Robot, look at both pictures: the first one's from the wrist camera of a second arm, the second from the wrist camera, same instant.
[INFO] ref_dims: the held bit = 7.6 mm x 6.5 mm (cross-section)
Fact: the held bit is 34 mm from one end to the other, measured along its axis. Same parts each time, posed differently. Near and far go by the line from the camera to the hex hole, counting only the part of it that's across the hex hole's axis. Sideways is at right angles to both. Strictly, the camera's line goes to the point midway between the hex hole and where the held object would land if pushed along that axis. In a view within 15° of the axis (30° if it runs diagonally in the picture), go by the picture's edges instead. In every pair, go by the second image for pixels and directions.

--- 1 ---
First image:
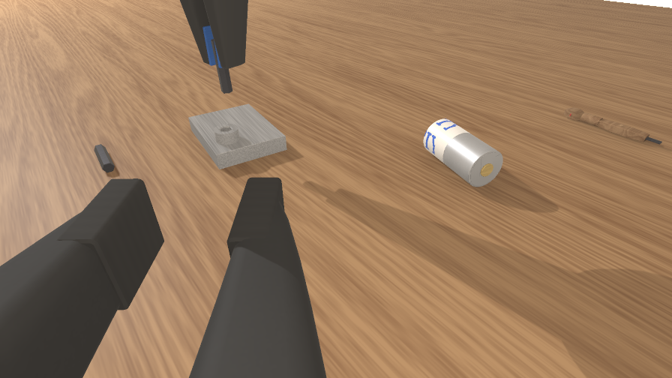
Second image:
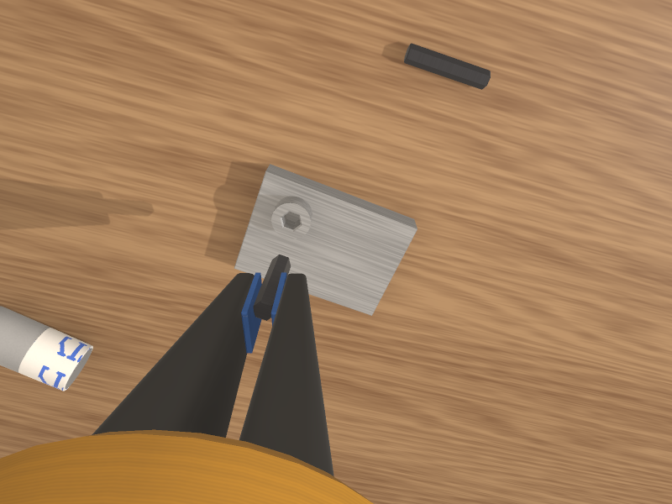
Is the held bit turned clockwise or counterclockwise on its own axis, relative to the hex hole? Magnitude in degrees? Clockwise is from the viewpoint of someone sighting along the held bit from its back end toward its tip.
Counterclockwise, 1°
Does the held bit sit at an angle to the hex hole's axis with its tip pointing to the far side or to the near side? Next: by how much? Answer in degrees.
Far side, 2°
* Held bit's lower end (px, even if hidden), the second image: [281, 262]
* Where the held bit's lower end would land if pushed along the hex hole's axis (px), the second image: [290, 234]

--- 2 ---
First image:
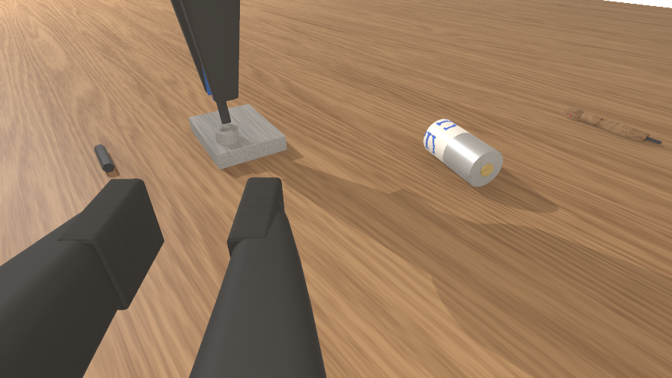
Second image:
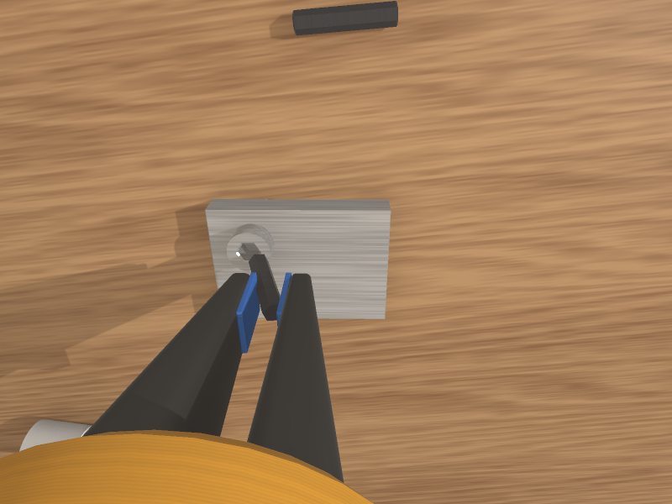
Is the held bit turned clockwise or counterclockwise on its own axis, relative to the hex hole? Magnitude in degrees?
Clockwise, 10°
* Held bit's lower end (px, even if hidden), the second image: [258, 261]
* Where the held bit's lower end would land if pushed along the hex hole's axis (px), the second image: [259, 258]

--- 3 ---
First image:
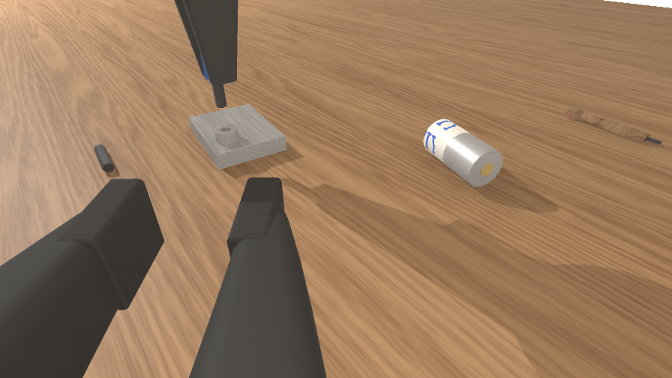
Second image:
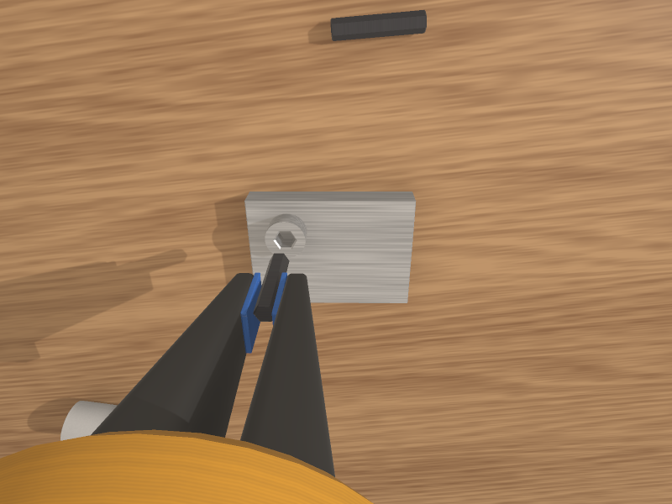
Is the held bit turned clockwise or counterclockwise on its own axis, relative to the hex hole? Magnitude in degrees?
0°
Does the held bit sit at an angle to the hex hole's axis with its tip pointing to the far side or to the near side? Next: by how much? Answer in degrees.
0°
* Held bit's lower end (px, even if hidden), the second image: [279, 260]
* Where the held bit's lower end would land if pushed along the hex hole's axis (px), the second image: [285, 240]
